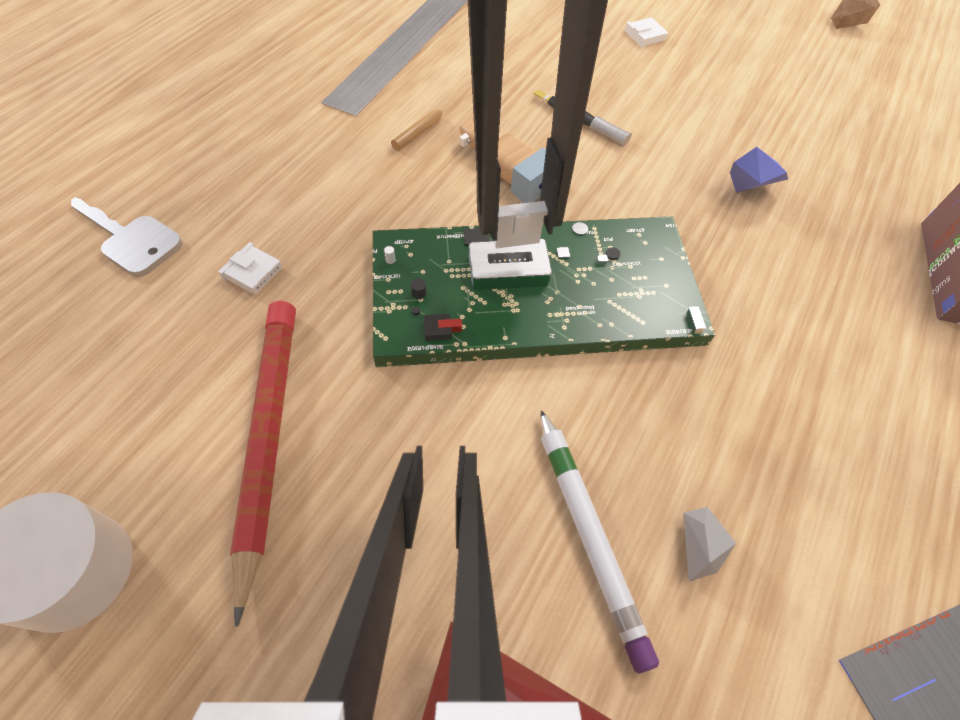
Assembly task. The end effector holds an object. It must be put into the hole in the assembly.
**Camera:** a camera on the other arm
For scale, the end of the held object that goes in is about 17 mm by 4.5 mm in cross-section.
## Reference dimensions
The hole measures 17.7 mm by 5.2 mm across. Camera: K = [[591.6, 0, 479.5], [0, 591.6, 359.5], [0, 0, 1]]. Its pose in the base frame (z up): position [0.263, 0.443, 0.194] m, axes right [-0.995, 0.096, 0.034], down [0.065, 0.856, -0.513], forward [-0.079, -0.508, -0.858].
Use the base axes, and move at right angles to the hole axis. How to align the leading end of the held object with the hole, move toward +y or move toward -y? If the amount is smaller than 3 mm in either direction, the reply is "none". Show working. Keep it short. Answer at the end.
Move to the right ≈ -1.7 mm, along [-0.98, 0.22, 0.00]
Move further from the camera ≈ 1.7 mm, along [-0.22, -0.98, 0.00]
y: -1.7 × 0.22 + 1.7 × -0.98 = -2.0 mm
=> none
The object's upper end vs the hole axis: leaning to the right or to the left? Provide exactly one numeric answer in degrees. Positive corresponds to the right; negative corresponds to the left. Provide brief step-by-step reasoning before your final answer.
Bottom at (516, 242)
10 mm back along its center line: (518, 223)
If it were straight, that would be at (518, 223)
The difference has a component of 0.1 px to the left
At about 2.78 px/mm, that's 0.1 / 2.78 = 0.0 mm
Its upper end leans asin(0.0 / 10) = 0° that way
=> 0
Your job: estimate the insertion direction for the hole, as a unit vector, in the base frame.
[0.00, 0.00, -1.00]
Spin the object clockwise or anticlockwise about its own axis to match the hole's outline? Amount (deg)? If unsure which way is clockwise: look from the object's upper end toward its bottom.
Clockwise, 5°
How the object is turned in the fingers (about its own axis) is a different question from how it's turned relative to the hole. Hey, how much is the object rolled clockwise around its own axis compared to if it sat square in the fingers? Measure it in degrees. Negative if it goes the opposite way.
0
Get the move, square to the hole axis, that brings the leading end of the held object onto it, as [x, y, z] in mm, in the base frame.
[1.3, -2.0, 0.0]
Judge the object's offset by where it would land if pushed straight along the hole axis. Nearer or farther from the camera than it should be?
nearer
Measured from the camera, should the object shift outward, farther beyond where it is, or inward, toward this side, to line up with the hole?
Outward
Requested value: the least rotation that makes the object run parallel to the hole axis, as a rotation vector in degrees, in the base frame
[0, 0, 0]
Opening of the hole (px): (510, 257)
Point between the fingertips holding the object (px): (518, 225)
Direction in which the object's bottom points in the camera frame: [-0.03, 0.51, 0.86]
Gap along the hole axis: 11.1 mm
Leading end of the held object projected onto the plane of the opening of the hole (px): (514, 261)
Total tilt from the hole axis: 0°
